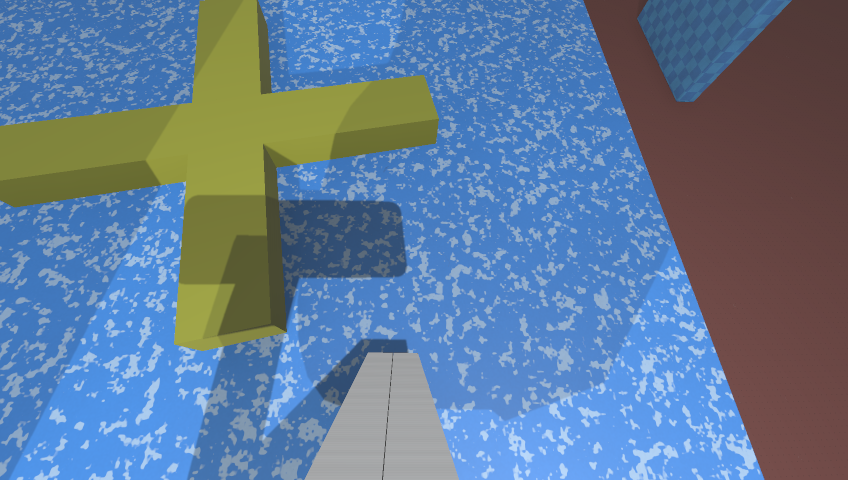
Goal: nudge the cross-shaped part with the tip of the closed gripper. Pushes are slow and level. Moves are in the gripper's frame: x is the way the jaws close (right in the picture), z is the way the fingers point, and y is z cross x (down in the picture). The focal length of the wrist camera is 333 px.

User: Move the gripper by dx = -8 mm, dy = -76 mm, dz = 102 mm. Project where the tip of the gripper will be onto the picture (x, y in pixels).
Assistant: [389, 57]

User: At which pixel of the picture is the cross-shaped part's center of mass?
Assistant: [235, 136]

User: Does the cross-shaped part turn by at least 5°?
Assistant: Yes.
